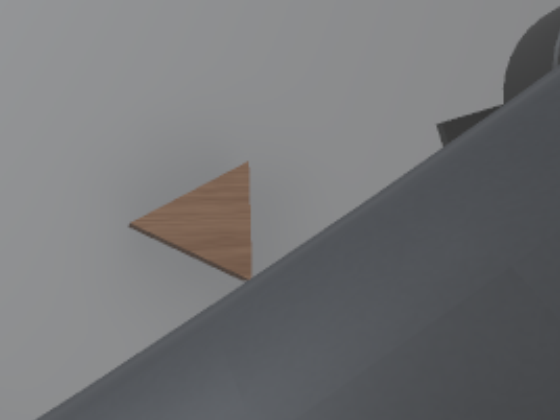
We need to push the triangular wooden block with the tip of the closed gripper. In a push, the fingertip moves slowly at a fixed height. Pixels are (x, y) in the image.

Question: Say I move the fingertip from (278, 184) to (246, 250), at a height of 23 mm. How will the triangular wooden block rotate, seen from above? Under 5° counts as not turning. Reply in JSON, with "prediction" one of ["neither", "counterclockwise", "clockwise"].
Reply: {"prediction": "clockwise"}

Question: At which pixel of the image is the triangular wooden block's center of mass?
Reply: (207, 223)
